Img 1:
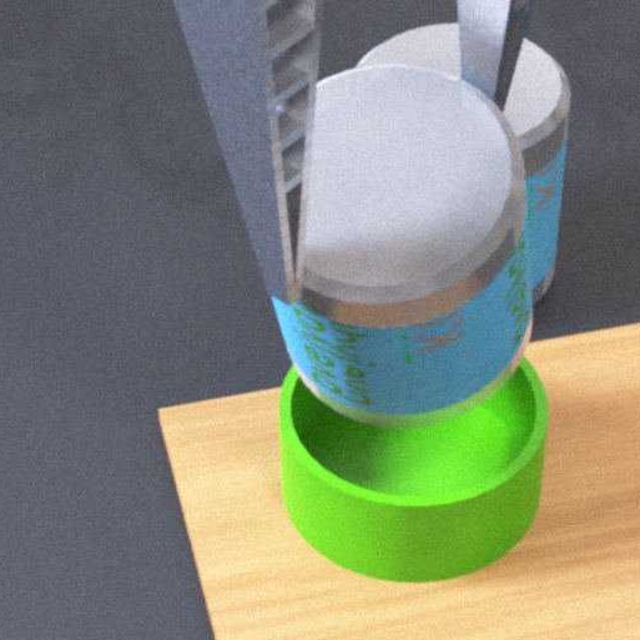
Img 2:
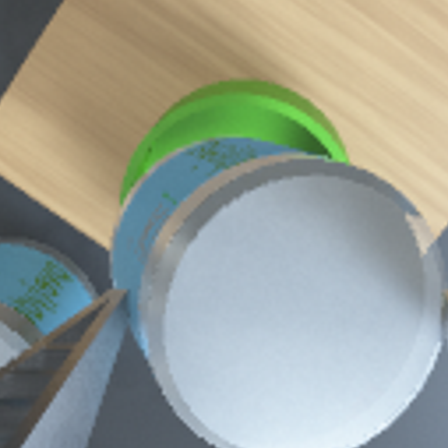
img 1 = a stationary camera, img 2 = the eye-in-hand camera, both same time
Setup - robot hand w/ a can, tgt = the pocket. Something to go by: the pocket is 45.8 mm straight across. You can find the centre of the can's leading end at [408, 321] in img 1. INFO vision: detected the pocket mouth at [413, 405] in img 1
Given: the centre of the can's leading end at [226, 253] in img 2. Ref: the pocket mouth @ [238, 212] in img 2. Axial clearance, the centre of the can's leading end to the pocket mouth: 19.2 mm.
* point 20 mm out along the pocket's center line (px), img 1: [415, 326]
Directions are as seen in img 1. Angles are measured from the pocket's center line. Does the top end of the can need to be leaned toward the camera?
No
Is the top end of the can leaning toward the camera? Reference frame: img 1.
Yes
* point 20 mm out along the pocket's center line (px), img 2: [231, 242]
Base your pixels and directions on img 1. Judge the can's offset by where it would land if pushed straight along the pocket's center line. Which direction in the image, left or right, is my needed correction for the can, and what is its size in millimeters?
Right, 1.2 mm
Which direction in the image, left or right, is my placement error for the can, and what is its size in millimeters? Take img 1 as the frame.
Left, 1.2 mm
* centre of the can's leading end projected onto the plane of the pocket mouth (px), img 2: [233, 223]
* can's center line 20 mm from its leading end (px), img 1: [398, 265]
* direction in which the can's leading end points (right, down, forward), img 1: [0.13, 0.40, 0.91]
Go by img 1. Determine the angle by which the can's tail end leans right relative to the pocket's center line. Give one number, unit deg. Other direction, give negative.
-5.4
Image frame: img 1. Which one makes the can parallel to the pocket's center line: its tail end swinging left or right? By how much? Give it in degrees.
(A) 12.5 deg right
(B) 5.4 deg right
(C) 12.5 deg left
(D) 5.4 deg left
B
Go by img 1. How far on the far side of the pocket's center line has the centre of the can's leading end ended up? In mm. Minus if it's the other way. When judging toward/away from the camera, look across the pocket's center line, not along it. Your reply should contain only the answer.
+2.3
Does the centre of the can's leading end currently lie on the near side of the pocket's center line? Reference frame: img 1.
no
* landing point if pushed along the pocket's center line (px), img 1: [406, 396]
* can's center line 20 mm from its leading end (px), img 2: [254, 276]
